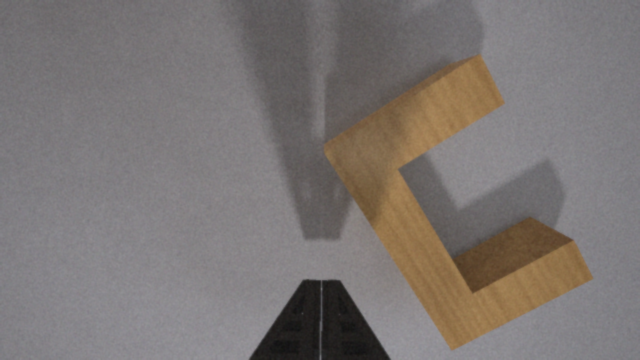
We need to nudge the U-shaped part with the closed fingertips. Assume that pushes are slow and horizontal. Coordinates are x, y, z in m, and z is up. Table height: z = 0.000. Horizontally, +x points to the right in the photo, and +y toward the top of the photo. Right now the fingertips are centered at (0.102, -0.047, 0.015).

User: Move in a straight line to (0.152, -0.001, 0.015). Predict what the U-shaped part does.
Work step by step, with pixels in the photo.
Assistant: The push goes from (321, 285) to (467, 167).
In the photo, it goes mostly right.
The center of mass is at (435, 216). Projected to the push's height, it's at (438, 219).
The push's line passes above the center of mass.
Pushing right, above the center of mass, turns it clockwise.
Answer: It slides, and turns clockwise by about 30° (seen from above).
